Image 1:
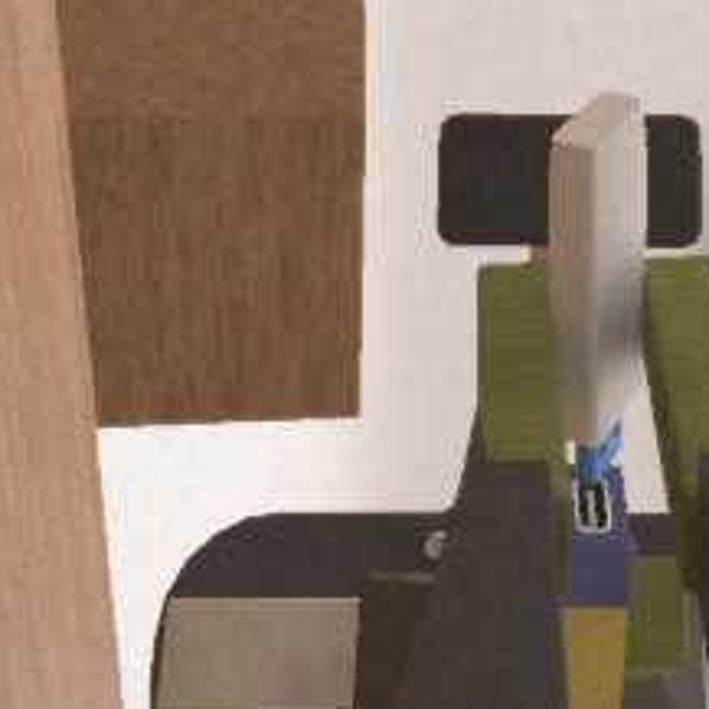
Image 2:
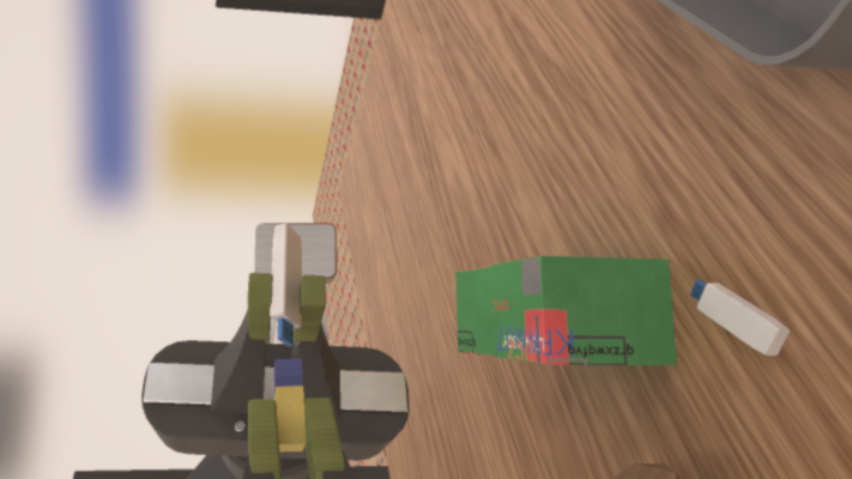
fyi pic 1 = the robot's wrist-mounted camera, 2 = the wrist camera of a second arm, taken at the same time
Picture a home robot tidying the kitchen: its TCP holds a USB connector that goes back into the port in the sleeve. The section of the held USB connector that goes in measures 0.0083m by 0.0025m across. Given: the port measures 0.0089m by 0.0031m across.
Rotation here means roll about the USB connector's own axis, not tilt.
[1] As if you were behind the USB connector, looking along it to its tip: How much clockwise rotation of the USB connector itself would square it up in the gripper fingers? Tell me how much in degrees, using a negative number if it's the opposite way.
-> -30

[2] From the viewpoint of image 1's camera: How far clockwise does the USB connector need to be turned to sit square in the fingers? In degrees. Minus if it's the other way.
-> -30

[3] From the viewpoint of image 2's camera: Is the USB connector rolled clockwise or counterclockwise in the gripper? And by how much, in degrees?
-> Counterclockwise, 30°

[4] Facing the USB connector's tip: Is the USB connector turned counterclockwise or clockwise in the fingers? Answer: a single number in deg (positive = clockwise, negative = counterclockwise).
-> -30
